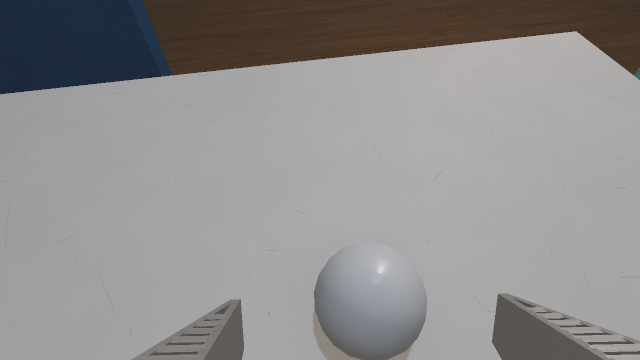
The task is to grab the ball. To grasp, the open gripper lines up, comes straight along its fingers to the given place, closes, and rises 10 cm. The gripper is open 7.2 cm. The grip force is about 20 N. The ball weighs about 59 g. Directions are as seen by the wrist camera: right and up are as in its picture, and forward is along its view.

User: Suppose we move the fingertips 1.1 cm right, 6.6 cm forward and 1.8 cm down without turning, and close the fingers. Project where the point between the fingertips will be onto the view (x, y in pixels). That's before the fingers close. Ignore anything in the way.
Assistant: [371, 299]

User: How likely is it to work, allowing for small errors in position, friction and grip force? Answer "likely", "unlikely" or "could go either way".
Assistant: likely

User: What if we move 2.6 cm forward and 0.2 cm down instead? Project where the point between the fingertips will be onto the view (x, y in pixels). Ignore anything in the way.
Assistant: [358, 296]

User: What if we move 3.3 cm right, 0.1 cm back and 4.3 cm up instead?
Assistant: [485, 171]

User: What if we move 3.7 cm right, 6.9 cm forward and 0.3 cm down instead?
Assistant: [423, 266]

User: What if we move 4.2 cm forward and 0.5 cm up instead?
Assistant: [353, 265]
